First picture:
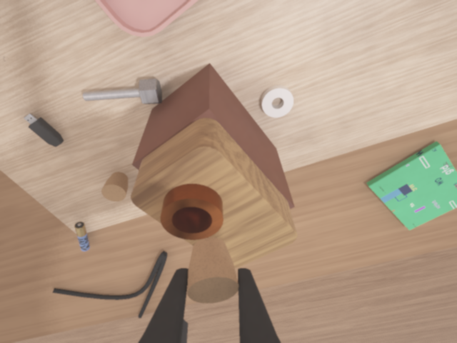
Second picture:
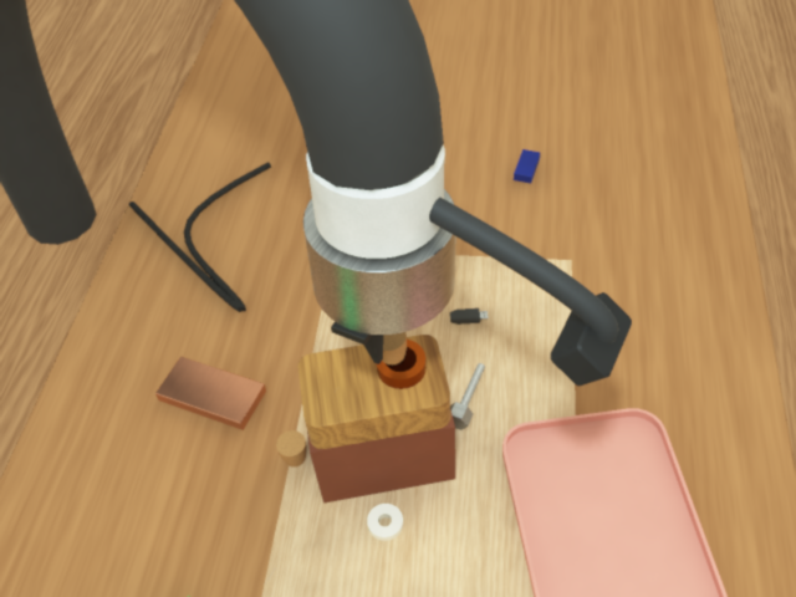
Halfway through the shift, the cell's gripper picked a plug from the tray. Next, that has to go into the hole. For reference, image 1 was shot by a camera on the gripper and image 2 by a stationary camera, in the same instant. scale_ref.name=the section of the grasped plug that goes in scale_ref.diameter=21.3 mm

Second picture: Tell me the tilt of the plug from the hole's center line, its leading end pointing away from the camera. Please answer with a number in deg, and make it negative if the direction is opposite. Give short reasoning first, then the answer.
If it were straight, the plug would be seen about 36° from end-on
It's seen about 32° from end-on
Its back end leans 36 - 32 = 4° toward the camera, so its leading end points away from the camera
Answer: +4

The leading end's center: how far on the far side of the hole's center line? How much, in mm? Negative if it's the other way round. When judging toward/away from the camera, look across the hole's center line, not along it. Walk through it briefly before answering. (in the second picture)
The second picture: leading end at [392, 353], hole at [400, 358]
The first picture: leading end at [209, 247], hole at [192, 220]
Let g be the gap along the axis, d the offset away from the second picture's camera, and s the offset to the right in the second picture
s ≈ -5.2 mm
In the second picture it looks 3.7 mm out along the axis: 0.58 g + 0.82 d + 0.01 s = 3.7
In the first picture it looks 9.5 mm across the axis (right is positive): -0.78 d - 0.63 s = 9.5
Solving: g = 17.8 mm, d = -8.0 mm
Answer: -8.0

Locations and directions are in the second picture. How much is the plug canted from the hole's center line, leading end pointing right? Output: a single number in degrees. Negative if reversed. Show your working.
Leading end at [392, 353]
20 mm back along its center line: [389, 337]
If it were straight, that would be at [390, 335]
The difference has a component of 1.5 px left
At about 1.56 px/mm, that's 1.5 / 1.56 = 1.0 mm
Its back end leans asin(1.0 / 20) = 3° that way, so its leading end points right
Answer: +3

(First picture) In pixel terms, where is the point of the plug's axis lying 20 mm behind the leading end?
[212, 286]

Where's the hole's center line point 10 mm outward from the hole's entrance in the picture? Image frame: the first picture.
[191, 235]

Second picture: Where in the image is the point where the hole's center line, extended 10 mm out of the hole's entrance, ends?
[399, 350]

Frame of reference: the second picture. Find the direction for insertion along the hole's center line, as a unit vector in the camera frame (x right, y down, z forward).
[0.06, 0.64, 0.77]

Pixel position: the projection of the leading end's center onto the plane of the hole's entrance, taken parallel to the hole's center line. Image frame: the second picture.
[394, 369]

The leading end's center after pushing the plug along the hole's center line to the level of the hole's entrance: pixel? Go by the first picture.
[209, 220]
